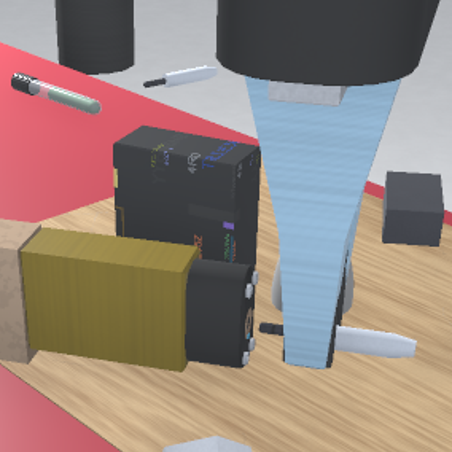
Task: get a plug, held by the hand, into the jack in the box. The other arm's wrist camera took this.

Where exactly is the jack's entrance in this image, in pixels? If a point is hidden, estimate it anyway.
(248, 323)

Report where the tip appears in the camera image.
(259, 327)

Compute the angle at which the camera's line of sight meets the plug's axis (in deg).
80.1

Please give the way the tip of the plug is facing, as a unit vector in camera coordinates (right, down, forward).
[-0.96, -0.16, 0.25]

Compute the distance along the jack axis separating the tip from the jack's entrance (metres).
0.004

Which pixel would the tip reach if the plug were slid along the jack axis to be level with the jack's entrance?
(248, 325)

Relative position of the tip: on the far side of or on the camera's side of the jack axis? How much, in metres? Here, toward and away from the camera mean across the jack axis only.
Unclear from this view: somewhere between 0.008 m to the camera's side and 0.005 m to the far side. A closer look or another angle would help.
